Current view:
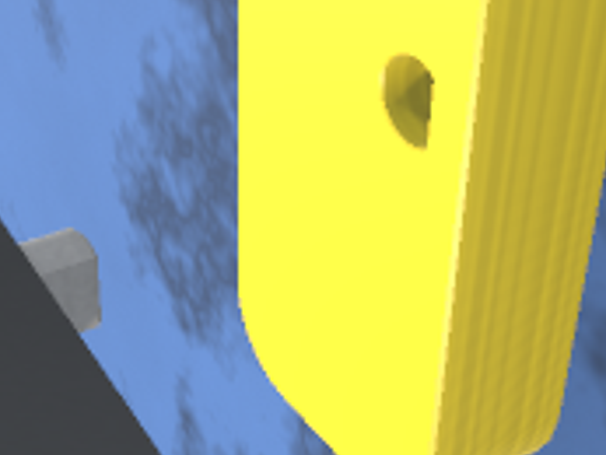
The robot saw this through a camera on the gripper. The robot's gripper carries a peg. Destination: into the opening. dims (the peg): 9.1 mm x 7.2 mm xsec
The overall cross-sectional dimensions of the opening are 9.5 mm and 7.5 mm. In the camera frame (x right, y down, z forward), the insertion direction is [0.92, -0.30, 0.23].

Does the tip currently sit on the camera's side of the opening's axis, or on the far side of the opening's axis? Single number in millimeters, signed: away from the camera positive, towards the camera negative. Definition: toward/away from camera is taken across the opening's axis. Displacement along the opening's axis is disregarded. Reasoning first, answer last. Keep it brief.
Tip at (88, 275), opening at (410, 102)
Gap along the axis ≈ 37.7 mm
Pushed straight in, it lands at (449, 153)
Its miss has a component of 20.5 px towards the camera
Scale that way ≈ 6.12 px/mm
Offset = 20.5 / 6.12 = 3.3 mm
Answer: -3.3

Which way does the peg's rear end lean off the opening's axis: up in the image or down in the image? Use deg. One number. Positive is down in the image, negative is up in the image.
-1

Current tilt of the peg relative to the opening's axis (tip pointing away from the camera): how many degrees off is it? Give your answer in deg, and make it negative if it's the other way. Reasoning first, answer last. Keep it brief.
If it were straight, the peg would be seen about 71° from end-on
It's seen about 71° from end-on
Its rear end leans 71 - 71 = 0°
Answer: 0
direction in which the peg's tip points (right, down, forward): [0.93, -0.29, 0.23]
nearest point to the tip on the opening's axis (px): (56, 217)
